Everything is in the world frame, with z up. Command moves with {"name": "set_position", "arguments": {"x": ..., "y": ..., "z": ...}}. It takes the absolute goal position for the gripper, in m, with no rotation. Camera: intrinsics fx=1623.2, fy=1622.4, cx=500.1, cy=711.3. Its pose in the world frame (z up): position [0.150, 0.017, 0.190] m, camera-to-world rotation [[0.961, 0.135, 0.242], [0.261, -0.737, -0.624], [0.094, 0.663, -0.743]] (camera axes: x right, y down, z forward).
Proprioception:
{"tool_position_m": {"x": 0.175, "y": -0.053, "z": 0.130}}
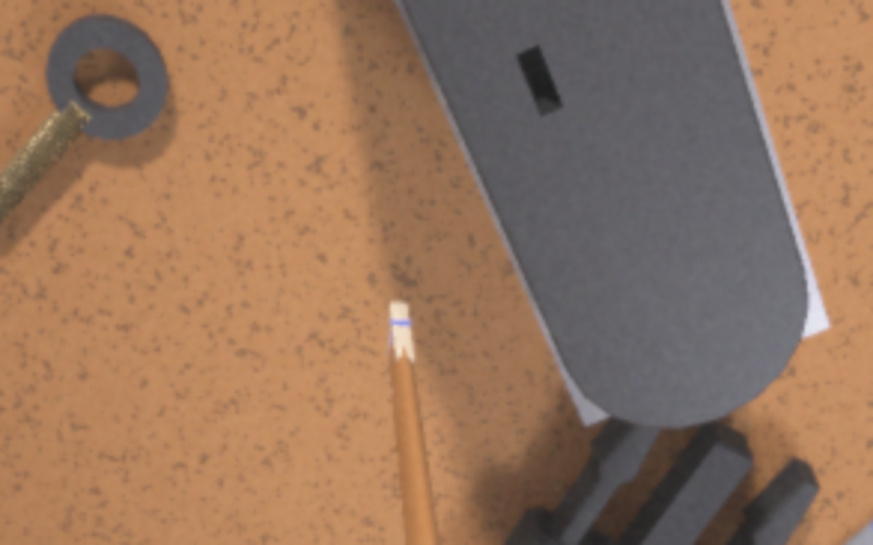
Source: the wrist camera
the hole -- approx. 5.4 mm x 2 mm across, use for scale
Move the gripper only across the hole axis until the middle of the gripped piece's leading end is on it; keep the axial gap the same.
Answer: {"name": "set_position", "arguments": {"x": 0.182, "y": -0.033, "z": 0.130}}

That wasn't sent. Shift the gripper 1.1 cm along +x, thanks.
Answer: {"name": "set_position", "arguments": {"x": 0.186, "y": -0.053, "z": 0.130}}
